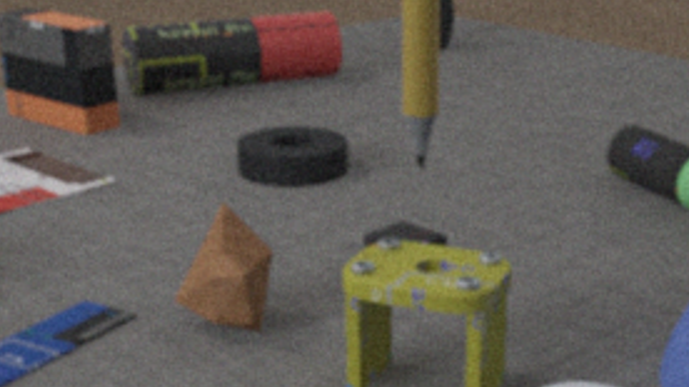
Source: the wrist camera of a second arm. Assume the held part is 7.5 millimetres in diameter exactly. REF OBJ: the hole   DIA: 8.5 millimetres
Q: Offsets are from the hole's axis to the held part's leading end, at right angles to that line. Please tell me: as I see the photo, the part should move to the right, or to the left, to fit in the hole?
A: To the right
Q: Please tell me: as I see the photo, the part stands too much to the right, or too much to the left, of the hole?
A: Too much to the left
